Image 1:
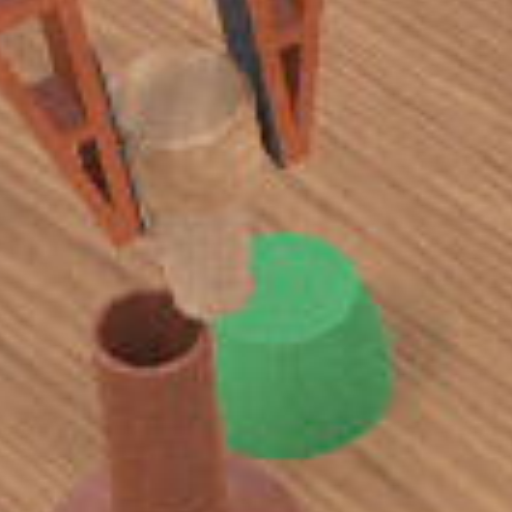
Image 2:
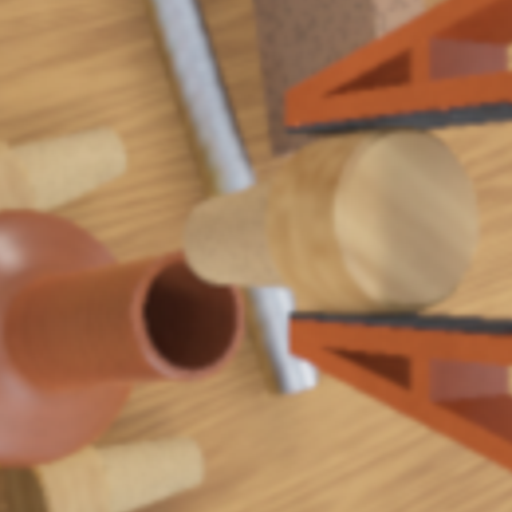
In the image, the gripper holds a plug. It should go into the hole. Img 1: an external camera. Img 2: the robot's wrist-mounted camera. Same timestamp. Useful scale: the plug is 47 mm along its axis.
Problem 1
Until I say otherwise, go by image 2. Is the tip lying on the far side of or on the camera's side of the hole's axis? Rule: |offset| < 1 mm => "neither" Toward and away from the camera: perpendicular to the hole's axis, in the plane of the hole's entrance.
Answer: far side
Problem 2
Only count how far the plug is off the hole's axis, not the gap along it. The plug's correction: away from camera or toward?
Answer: Toward the camera.
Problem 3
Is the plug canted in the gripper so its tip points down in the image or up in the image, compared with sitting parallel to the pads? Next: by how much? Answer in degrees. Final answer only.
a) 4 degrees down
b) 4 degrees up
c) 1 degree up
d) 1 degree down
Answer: a
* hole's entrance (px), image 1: (149,328)
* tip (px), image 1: (212,292)
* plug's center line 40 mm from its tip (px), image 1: (182,123)
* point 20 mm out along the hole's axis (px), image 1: (140,246)
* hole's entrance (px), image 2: (191,314)
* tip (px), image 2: (219,240)
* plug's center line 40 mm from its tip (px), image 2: (380,221)
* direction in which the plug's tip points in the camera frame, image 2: [-0.59, 0.04, 0.81]
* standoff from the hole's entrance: 5.6 mm
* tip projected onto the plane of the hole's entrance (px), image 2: (200,244)
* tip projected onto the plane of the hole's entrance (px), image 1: (214,314)
